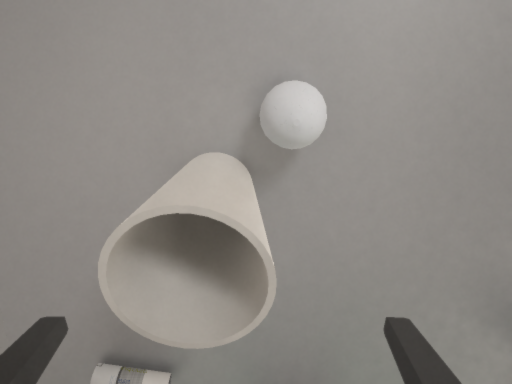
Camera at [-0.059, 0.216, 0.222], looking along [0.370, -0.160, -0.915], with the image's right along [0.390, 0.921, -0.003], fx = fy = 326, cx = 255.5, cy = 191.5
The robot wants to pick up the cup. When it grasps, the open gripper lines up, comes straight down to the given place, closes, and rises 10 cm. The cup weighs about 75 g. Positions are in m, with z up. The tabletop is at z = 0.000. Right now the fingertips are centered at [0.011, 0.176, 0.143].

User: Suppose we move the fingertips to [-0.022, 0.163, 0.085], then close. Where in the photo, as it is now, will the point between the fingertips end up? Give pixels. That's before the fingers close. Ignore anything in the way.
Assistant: [180, 180]

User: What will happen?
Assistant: It slips out as the fingers close.

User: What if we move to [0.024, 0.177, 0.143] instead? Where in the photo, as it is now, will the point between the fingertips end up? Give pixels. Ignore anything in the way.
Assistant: [244, 348]
